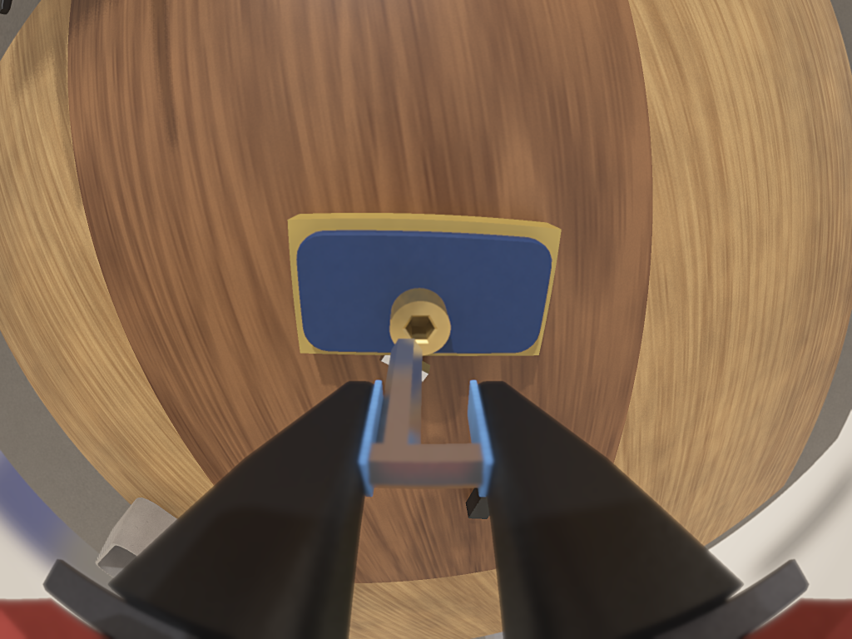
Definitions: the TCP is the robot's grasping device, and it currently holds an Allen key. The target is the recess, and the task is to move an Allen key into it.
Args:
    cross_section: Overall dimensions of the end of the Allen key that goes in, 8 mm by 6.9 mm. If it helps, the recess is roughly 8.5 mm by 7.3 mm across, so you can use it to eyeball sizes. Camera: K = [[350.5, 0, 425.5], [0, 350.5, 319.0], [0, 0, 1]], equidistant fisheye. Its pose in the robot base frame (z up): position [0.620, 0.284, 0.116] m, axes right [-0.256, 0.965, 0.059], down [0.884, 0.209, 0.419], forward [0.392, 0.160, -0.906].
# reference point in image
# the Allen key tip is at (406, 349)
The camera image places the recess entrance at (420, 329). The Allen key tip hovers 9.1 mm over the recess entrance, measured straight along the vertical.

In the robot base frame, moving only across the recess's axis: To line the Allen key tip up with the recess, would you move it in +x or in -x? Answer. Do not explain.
-x
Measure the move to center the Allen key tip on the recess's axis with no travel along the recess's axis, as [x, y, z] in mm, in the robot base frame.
[-2.1, 3.5, 0.0]
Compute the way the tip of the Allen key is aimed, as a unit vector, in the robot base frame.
[-0.01, 0.06, -1.00]
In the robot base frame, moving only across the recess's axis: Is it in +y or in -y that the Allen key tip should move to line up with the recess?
+y
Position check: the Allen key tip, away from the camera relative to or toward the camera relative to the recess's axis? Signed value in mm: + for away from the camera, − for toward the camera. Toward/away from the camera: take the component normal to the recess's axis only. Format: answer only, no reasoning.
1
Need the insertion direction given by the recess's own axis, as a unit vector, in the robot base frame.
[0.00, 0.00, -1.00]
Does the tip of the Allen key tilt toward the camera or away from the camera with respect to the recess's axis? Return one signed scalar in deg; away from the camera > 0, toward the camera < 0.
0.3
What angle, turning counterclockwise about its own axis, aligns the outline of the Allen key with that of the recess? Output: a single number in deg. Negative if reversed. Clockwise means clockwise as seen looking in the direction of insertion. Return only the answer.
-2.6
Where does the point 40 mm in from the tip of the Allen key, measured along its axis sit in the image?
(395, 468)
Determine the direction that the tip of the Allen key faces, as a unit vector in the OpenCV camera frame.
[0.00, -0.42, 0.91]
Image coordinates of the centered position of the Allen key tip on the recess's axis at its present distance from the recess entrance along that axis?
(421, 345)
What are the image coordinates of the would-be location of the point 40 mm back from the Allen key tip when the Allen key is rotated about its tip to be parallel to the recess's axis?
(410, 468)
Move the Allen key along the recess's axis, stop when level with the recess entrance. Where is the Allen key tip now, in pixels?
(406, 333)
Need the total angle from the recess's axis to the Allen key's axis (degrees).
3.4 degrees
